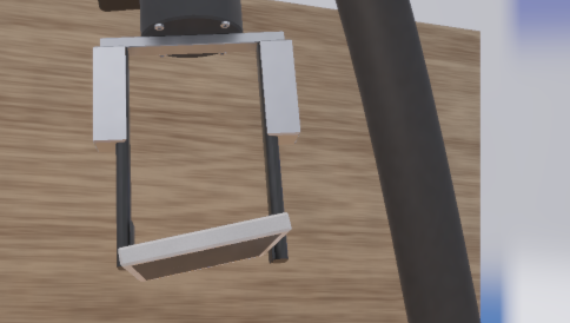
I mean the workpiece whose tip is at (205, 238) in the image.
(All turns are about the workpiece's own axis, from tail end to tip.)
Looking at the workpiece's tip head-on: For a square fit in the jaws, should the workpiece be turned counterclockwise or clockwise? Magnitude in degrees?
clockwise, 9.4 degrees
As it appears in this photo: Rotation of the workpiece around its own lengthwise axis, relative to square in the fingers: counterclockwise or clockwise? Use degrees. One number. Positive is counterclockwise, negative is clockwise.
+9.4
